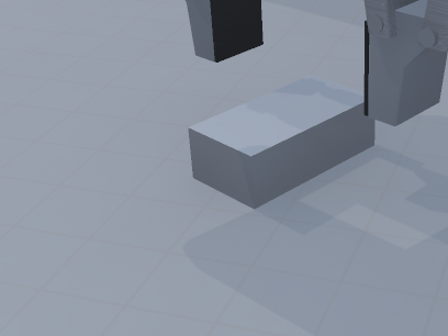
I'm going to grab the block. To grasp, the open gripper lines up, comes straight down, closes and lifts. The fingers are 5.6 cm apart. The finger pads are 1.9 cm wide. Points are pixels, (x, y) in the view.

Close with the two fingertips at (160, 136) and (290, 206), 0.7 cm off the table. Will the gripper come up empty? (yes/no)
no
